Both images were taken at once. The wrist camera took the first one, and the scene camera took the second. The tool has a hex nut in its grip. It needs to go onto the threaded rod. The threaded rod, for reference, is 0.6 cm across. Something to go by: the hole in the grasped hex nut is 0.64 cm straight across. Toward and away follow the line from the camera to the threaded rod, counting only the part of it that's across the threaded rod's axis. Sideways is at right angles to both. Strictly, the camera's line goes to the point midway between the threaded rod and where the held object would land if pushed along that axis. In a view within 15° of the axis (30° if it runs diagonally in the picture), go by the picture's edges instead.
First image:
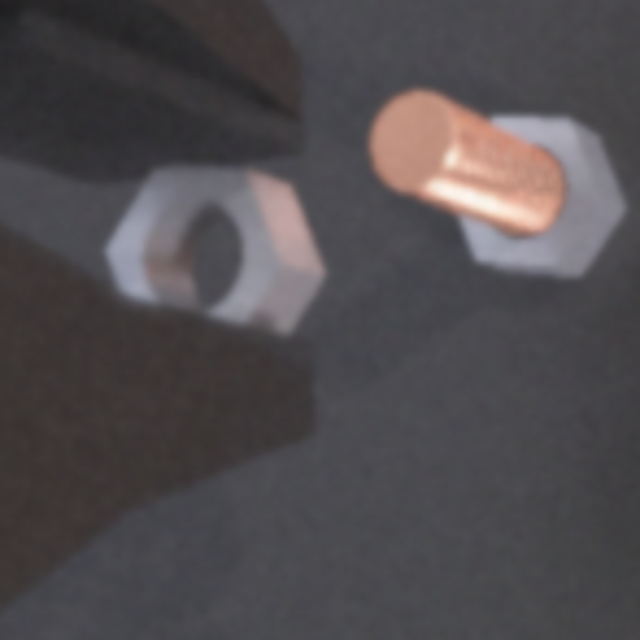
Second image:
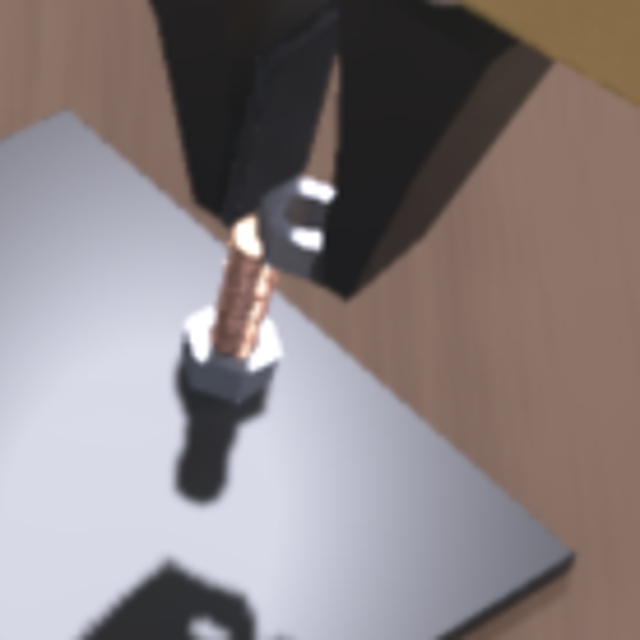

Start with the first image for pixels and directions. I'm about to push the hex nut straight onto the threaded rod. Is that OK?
No. Move the hex nut 10 mm up in the image and 3 mm closer to the camera. Then slide it straight on.
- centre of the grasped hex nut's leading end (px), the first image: (240, 270)
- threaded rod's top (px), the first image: (412, 140)
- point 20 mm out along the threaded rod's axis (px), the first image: (231, 57)
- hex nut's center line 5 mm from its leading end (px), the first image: (193, 256)
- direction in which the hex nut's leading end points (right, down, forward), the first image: [0.35, -0.01, 0.94]
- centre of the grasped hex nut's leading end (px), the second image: (300, 248)
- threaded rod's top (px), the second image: (259, 237)
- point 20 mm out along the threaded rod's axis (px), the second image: (295, 103)
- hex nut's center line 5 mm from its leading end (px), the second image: (310, 214)
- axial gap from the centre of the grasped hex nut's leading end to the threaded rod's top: 9 mm
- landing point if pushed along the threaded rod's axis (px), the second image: (284, 306)
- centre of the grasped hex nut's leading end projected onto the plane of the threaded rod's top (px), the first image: (318, 292)
